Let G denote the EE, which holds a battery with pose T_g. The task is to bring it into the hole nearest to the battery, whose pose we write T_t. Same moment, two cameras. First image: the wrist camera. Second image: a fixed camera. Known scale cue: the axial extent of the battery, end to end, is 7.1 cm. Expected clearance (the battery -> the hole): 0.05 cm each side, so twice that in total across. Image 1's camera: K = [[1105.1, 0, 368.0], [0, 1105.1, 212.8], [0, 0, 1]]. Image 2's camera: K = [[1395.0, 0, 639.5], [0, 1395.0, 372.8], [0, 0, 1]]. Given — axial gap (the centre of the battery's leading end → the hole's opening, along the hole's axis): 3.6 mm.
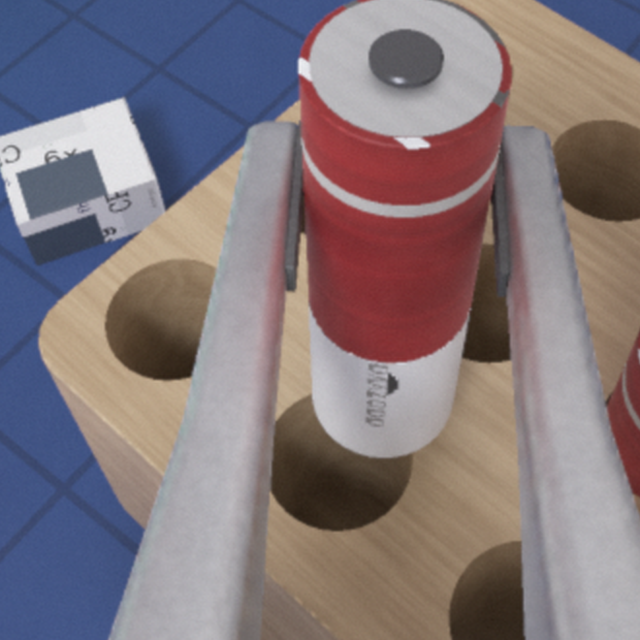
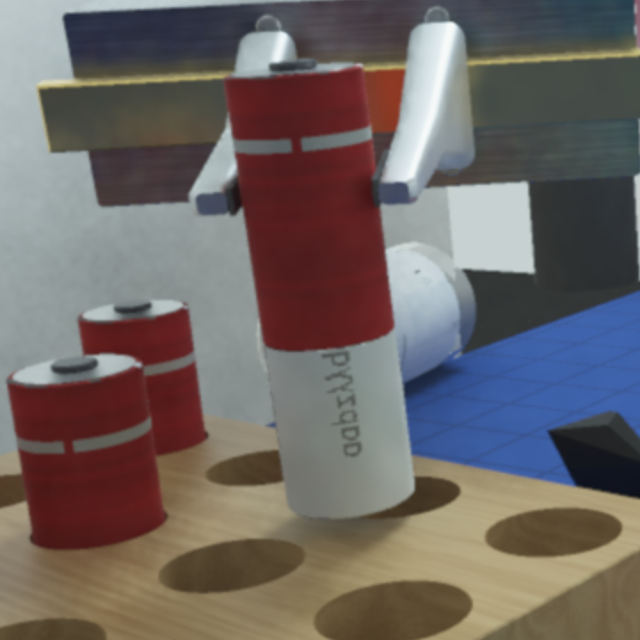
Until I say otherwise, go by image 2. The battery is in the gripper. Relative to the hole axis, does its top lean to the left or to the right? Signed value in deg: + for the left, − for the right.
+1

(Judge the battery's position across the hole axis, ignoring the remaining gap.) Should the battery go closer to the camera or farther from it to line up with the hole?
Farther

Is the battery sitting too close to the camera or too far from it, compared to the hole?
Too close

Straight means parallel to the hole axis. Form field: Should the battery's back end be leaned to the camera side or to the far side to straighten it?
The back end should be leaned 2° to the far side.

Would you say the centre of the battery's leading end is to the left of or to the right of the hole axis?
left

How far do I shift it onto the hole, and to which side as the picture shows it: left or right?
7.6 mm to the right
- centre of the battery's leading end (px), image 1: (382, 392)
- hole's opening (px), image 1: (338, 457)
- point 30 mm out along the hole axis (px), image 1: (332, 366)
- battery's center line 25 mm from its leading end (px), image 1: (388, 304)
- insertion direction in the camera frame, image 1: [0.00, 0.56, 0.83]
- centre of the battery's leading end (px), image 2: (351, 496)
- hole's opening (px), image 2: (397, 496)
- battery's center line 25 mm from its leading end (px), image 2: (332, 352)
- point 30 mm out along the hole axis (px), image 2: (380, 328)
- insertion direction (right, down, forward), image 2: [0.05, 0.97, 0.25]
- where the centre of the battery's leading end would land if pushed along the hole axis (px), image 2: (354, 516)
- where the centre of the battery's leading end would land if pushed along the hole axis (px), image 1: (382, 403)
